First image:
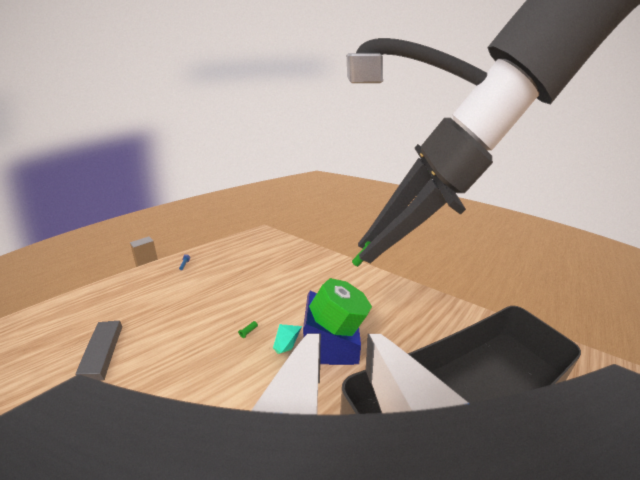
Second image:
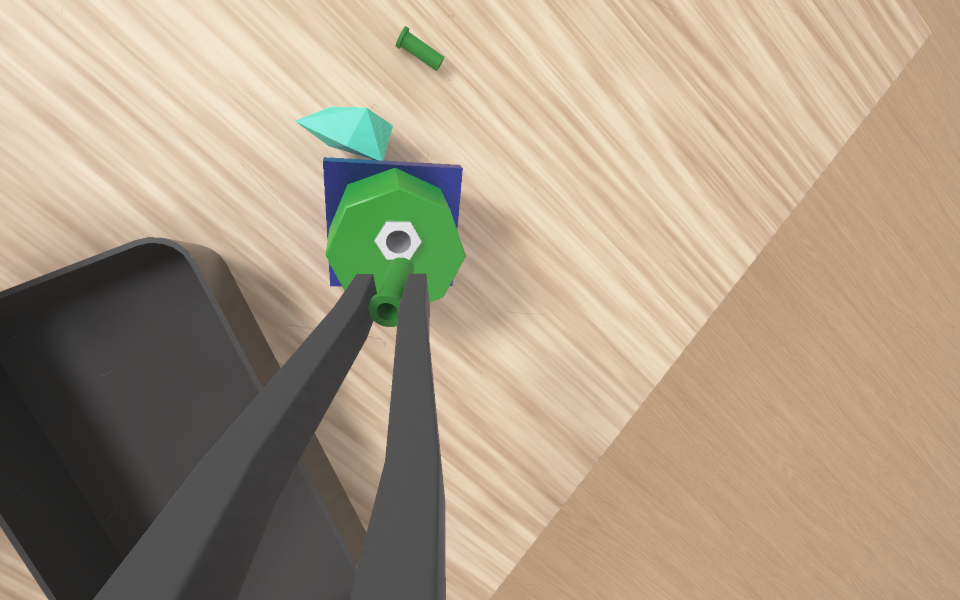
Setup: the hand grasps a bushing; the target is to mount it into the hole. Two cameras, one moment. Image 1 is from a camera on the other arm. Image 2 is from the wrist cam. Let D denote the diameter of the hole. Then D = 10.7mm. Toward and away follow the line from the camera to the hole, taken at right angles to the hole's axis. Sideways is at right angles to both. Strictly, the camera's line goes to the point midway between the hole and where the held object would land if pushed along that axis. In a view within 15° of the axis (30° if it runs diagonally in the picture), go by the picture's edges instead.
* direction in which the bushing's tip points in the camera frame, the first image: [-0.52, 0.65, 0.55]
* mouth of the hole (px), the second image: (398, 242)
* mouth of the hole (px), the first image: (342, 291)
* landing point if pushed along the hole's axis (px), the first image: (338, 290)

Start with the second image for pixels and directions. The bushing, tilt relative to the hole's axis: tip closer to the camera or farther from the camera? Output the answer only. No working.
closer

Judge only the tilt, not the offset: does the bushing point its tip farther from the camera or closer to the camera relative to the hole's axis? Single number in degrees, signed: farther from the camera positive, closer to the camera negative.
-4
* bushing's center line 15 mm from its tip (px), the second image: (394, 292)
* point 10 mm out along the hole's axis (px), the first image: (347, 284)
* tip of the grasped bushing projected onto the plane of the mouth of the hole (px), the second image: (396, 230)
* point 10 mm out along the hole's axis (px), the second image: (400, 251)
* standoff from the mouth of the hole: 35.6 mm

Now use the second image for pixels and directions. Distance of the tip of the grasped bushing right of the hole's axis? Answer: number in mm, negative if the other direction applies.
-0.3
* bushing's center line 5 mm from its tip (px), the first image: (358, 260)
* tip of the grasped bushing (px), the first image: (355, 263)
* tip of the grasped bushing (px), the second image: (402, 268)

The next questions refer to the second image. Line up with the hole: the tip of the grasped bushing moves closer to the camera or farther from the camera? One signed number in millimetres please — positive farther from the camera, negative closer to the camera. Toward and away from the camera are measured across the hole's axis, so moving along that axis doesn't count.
5.2

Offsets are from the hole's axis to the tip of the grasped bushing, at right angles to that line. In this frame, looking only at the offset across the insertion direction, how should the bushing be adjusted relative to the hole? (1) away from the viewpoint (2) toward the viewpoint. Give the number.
1

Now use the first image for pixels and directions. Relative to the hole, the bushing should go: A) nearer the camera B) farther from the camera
B

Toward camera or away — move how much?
2.7 mm away from the camera.

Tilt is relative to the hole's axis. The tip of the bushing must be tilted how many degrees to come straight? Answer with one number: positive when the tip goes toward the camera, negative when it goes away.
+11°

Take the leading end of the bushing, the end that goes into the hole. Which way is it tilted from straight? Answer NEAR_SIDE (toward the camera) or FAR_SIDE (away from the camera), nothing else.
FAR_SIDE
